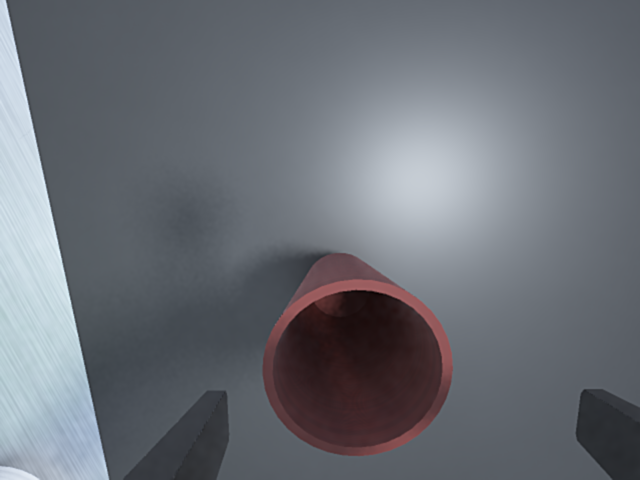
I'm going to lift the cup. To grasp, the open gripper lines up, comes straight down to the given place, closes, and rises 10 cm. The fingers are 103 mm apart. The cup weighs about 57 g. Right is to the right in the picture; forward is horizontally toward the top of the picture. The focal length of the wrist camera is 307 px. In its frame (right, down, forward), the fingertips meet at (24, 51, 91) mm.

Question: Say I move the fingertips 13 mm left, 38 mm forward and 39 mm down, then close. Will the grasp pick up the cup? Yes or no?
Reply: No

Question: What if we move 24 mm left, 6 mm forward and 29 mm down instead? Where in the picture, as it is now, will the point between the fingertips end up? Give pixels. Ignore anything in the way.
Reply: (320, 346)

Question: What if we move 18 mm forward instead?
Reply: (405, 357)

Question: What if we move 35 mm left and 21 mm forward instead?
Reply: (283, 346)

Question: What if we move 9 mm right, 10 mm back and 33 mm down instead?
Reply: (402, 379)

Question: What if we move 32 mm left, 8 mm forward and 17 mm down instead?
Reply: (299, 358)

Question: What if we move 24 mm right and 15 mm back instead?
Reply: (479, 458)

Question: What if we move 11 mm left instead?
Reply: (364, 414)
